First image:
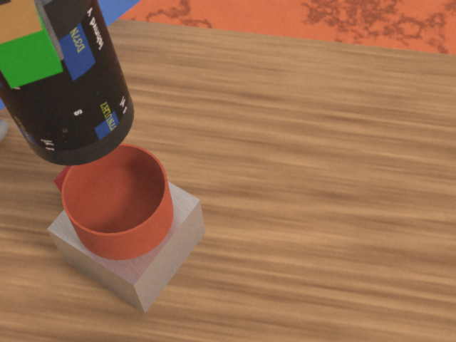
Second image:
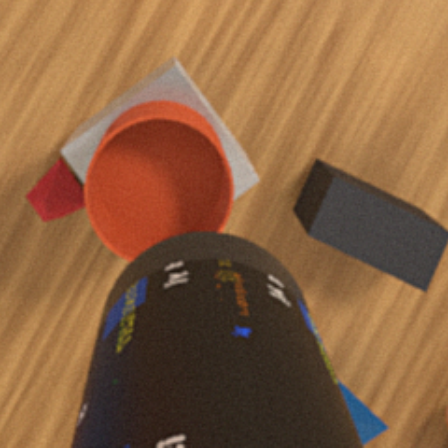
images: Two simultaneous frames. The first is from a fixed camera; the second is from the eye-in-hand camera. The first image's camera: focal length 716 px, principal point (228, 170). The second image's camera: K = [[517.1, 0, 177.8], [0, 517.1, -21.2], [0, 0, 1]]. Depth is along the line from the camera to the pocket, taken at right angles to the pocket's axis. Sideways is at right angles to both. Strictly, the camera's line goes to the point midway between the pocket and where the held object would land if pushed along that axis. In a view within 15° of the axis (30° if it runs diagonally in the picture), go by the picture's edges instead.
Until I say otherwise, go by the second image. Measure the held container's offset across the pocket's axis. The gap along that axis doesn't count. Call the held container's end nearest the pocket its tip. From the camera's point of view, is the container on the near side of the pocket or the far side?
The far side.
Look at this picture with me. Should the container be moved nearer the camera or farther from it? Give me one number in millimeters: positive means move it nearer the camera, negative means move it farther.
+4.5 mm
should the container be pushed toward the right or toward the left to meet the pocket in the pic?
toward the left
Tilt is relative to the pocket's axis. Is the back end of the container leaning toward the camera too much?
No
